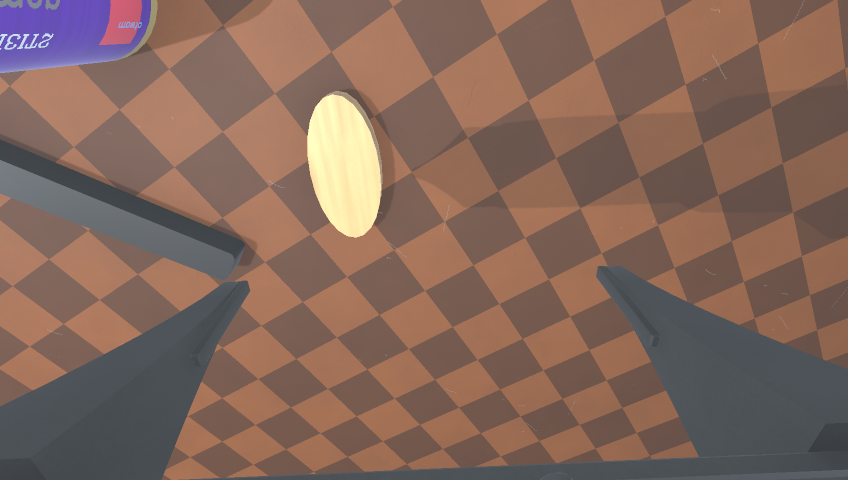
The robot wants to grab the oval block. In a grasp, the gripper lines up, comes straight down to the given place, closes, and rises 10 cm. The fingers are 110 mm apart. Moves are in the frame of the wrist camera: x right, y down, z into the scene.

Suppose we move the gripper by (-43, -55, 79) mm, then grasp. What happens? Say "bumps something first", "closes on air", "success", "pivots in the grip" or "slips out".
success

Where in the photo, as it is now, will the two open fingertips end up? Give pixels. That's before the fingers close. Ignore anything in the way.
(231, 159) and (446, 151)

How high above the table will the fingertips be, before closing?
5 mm

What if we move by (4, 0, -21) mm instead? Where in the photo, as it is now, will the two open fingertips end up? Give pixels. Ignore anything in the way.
(229, 294) and (644, 277)

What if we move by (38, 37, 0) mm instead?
(371, 401) and (717, 387)

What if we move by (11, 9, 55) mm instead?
(325, 292) and (567, 282)

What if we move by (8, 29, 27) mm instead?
(301, 351) and (587, 339)

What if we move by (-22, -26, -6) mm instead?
(168, 199) and (533, 185)

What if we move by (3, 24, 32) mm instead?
(291, 335) and (568, 324)

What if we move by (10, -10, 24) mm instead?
(304, 252) and (596, 240)

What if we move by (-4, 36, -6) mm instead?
(226, 405) and (590, 390)
